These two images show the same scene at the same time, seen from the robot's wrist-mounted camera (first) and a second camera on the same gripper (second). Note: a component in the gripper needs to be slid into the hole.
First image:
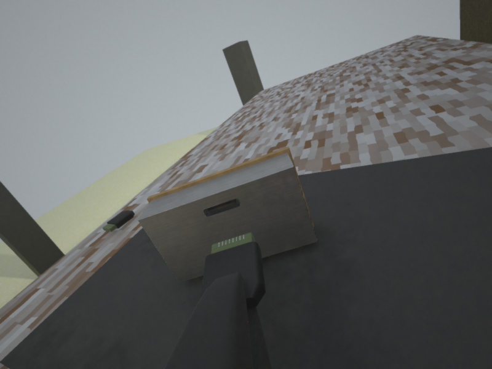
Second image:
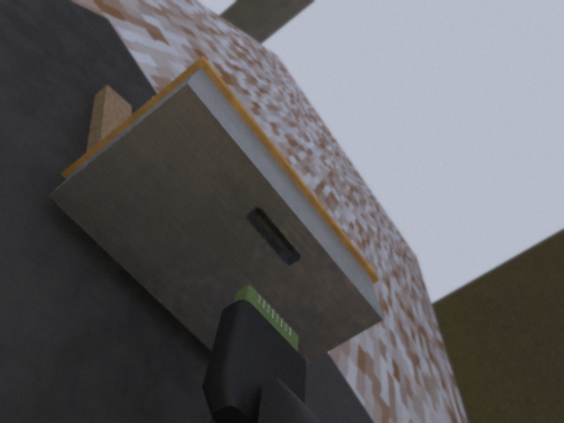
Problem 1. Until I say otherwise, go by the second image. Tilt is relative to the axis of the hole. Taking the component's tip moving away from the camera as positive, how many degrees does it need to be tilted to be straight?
3°
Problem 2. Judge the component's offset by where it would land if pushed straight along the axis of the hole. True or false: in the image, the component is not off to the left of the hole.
False
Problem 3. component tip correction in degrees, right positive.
-4
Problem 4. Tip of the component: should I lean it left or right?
Left.
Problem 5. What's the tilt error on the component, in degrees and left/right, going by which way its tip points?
4° right
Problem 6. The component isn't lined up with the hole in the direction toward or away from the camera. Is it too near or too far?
Too far
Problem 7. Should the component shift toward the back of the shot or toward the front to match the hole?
Toward the front
